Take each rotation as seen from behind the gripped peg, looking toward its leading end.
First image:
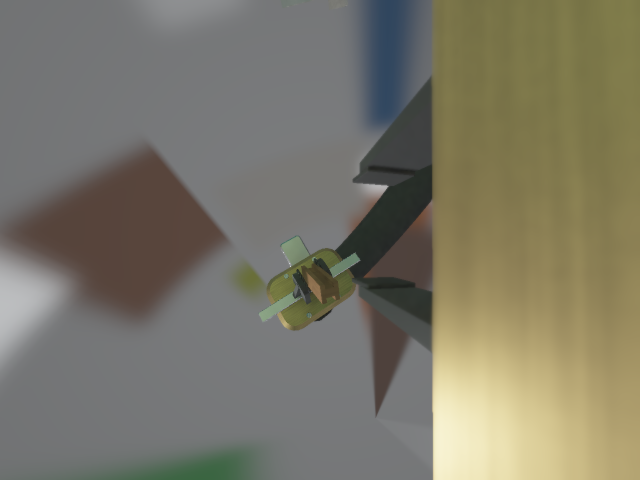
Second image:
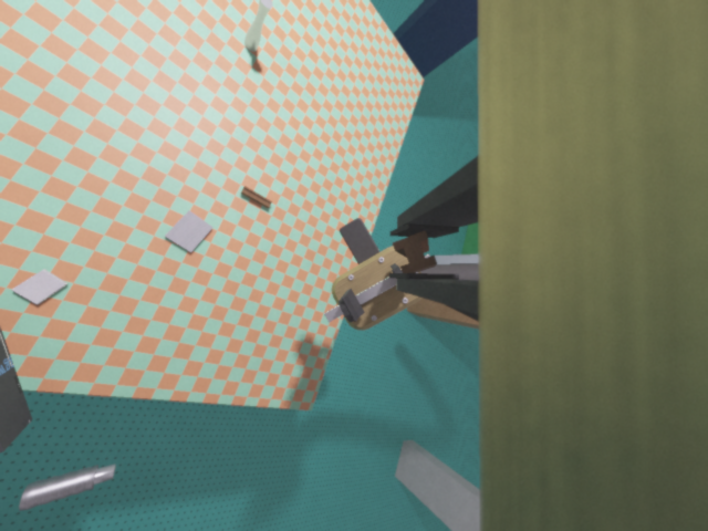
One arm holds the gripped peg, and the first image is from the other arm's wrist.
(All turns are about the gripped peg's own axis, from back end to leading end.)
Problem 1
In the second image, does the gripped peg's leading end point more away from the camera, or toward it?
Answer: Away
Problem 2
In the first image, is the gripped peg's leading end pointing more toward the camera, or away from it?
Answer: Toward
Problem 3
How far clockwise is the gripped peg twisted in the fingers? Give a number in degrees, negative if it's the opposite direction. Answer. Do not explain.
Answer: -19
